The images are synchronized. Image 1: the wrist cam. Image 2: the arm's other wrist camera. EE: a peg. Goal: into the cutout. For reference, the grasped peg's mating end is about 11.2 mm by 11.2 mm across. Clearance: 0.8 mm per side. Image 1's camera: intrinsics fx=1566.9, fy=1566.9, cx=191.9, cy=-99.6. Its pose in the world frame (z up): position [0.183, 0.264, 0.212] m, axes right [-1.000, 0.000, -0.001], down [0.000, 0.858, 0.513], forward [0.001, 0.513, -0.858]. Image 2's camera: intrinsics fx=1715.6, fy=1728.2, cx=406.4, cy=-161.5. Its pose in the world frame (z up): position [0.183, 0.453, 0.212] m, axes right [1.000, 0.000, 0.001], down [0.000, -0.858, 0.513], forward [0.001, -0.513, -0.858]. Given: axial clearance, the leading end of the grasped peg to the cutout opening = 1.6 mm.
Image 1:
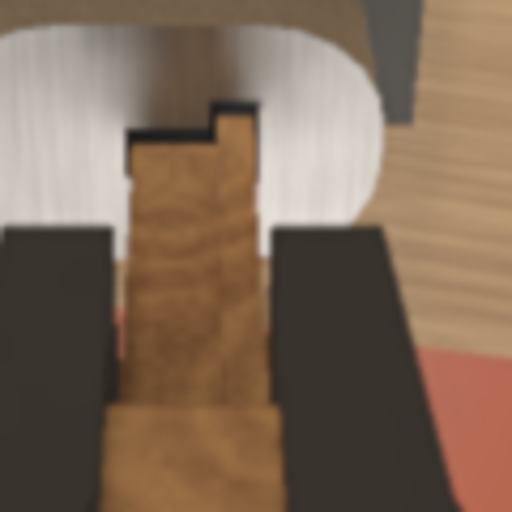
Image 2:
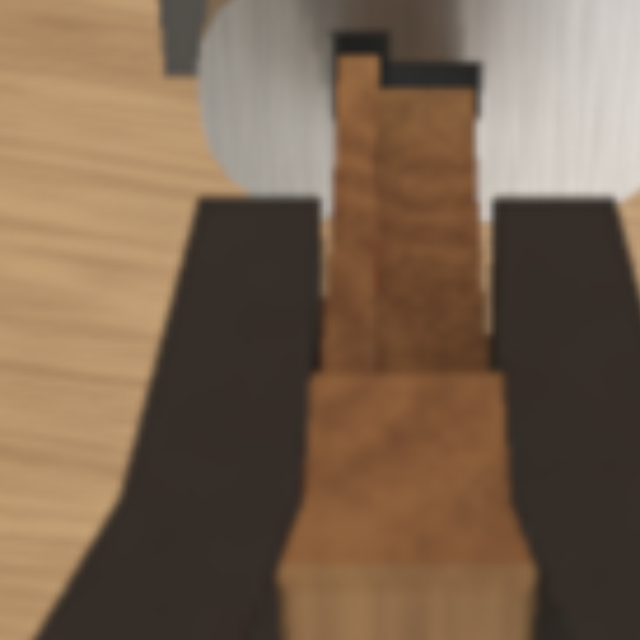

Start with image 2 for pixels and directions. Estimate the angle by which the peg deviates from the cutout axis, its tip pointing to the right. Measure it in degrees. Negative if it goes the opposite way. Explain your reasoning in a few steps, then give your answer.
Tip at (406, 107)
30 mm back along its center line: (406, 389)
If it were straight, that would be at (407, 389)
The difference has a component of 0.3 px to the left
At about 14.46 px/mm, that's 0.3 / 14.46 = 0.0 mm
Its back end leans asin(0.0 / 30) = 0° that way
Answer: 0
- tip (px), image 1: (192, 162)
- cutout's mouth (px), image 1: (192, 154)
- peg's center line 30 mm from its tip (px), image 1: (192, 419)
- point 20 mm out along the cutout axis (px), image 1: (191, 311)
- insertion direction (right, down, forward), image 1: [0.00, -0.51, 0.86]
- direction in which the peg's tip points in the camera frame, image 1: [0.00, -0.51, 0.86]
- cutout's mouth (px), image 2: (407, 90)
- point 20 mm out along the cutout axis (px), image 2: (407, 262)
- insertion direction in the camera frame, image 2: [0.00, -0.51, 0.86]
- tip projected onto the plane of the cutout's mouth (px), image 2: (406, 94)
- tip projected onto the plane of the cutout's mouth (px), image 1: (192, 150)
